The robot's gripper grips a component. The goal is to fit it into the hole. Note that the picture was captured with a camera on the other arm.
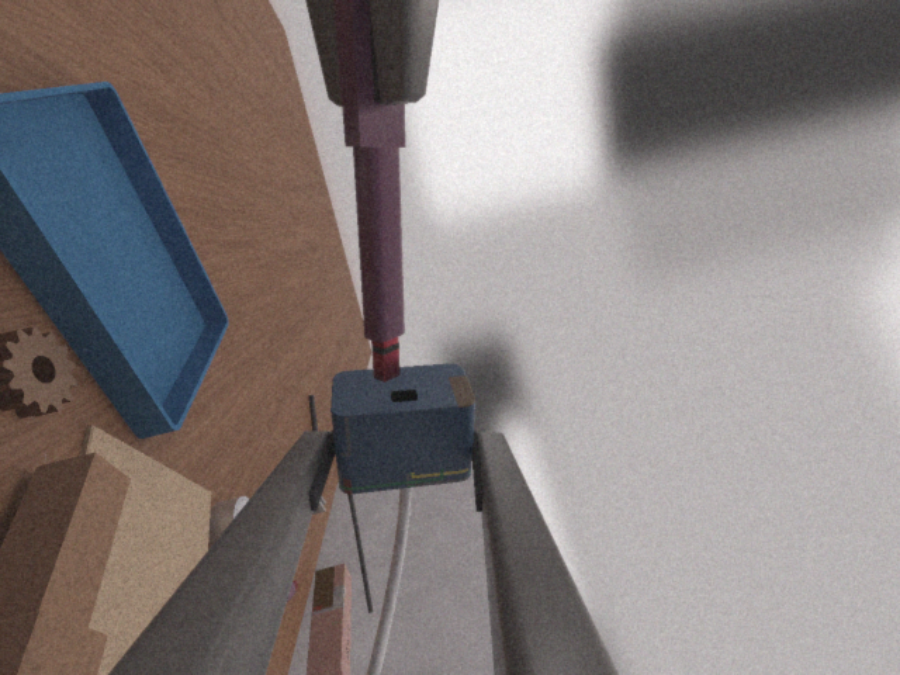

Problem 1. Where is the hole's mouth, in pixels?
[404, 395]
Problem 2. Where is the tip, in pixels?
[386, 376]
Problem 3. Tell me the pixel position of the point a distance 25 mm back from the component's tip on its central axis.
[381, 265]
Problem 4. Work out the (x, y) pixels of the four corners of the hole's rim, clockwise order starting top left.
[390, 391], [415, 389], [417, 400], [392, 402]
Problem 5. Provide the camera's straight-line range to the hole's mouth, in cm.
11.1 cm
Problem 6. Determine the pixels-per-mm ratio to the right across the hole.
4.3
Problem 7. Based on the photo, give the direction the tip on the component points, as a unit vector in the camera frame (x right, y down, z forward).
[-0.01, 0.93, 0.36]
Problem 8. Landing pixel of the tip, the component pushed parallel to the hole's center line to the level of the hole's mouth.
[387, 399]
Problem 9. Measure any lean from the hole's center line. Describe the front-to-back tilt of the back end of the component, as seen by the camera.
Leaning away from the camera
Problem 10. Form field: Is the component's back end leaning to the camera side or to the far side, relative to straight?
The back end leans 6° to the far side.
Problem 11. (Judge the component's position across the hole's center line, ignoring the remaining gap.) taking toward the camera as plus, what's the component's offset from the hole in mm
+1.1 mm
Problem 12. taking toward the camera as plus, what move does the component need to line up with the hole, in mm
-1.1 mm
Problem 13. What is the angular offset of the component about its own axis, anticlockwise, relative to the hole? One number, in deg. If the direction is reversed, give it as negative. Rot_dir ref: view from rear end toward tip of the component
42
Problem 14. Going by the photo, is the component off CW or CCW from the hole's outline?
It's off 42° CCW.
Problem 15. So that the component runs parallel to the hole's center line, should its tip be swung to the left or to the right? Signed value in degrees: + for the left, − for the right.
0
